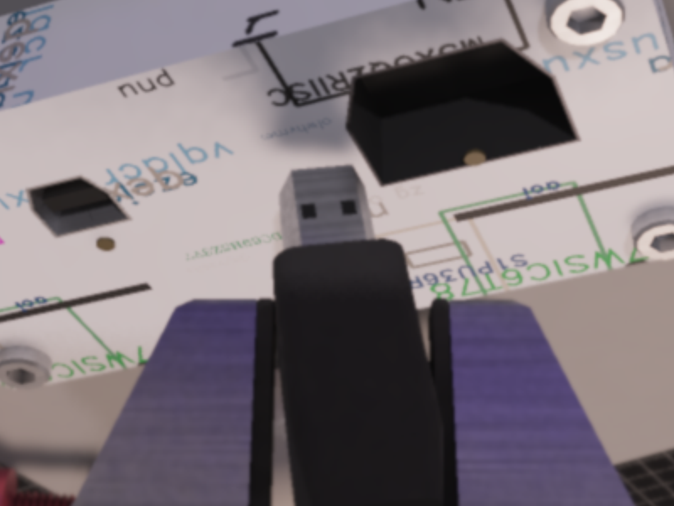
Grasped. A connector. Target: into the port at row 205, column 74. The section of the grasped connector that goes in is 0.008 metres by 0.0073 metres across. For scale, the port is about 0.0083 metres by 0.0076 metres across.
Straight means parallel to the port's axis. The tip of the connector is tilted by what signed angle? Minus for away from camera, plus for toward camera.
-8.9°
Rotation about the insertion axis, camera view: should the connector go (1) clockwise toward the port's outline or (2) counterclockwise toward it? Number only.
2
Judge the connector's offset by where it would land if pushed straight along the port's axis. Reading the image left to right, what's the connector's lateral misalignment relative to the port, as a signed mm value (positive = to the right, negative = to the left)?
+23.4 mm
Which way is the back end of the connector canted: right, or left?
It's canted right.
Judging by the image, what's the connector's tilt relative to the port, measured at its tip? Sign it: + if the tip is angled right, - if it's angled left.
-6.7°
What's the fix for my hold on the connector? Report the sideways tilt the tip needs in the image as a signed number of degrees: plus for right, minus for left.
6.7°
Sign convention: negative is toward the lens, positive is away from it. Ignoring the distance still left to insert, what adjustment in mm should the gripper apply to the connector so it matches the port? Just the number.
12.2
